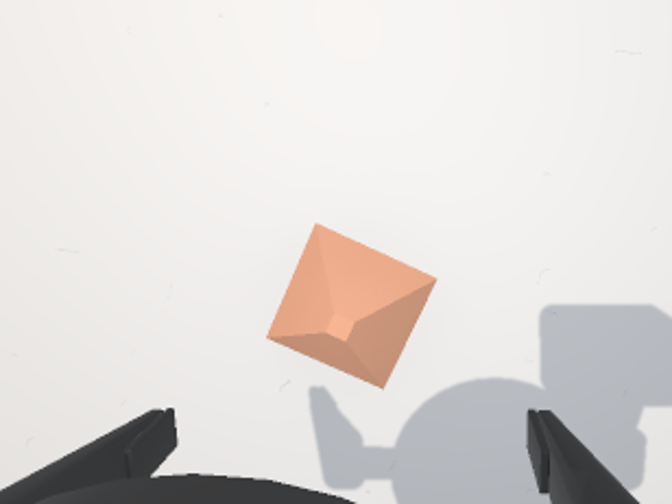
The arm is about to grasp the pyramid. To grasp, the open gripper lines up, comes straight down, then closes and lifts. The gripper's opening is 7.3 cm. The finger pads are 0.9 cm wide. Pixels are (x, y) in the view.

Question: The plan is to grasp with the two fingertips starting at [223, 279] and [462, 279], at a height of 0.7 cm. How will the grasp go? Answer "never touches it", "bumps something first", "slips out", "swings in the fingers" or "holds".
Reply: slips out
